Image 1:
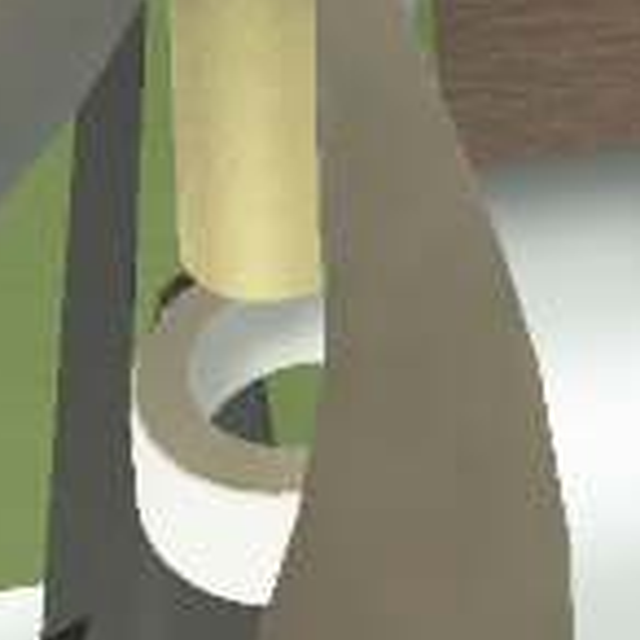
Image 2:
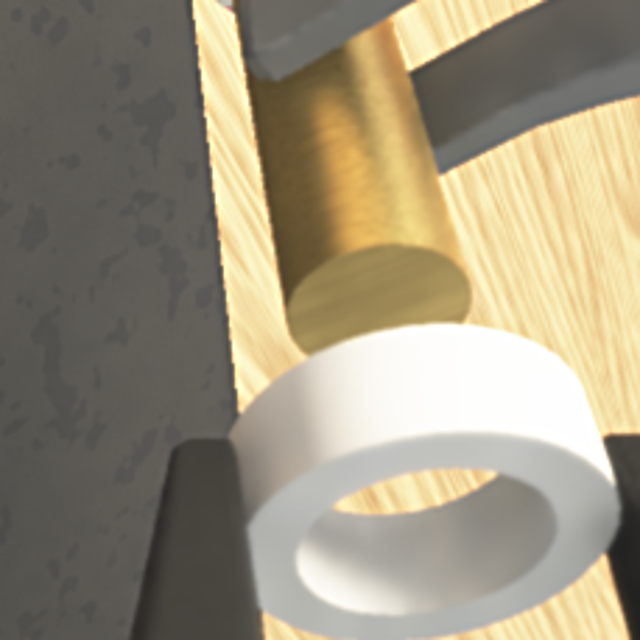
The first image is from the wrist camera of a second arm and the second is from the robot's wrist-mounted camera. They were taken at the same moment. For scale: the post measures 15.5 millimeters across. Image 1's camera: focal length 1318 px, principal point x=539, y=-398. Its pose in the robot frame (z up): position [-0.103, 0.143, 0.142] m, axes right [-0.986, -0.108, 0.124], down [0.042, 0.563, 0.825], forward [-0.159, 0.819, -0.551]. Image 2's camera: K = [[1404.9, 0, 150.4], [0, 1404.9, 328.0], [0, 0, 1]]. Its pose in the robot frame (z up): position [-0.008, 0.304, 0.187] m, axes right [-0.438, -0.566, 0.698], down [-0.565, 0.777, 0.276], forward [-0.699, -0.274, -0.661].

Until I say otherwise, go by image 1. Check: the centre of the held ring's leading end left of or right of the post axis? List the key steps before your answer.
Leading end at x=306, y=351, post at x=278, y=231
Gap along the axis ≈ 12.3 mm
Pushed straight on, it lands at x=303, y=221
Its miss has a component of 25.2 px right
Scale that way ≈ 12.64 px/mm
Offset = 25.2 / 12.64 = 2.0 mm
Answer: Right
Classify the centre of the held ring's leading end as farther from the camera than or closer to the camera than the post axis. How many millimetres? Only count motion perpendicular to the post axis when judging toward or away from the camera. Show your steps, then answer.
Image 1: leading end at x=306, y=351, post at x=278, y=231
Image 2: leading end at x=403, y=443, post at x=378, y=310
Let g be the gap along the axis, d the offset away from image 1's camera, and s the offset to the right in image 1
s ≈ 2.0 mm
In image 1 it looks 9.3 mm out along the axis: 0.8 g - 0.6 d + 0.01 s = 9.3
In image 2 it looks -0.5 mm across the axis (right is positive): -0.99 d + 0.15 s = -0.5
Solving: g = 12.2 mm, d = 0.8 mm
Answer: Farther, 0.8 mm
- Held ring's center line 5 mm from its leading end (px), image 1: x=308, y=402
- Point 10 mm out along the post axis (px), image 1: x=281, y=338
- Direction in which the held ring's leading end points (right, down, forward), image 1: [0.01, -0.98, -0.21]
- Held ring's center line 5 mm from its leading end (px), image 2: x=415, y=496
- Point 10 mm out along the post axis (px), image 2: x=400, y=403
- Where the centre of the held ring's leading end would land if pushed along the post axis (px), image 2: x=376, y=327
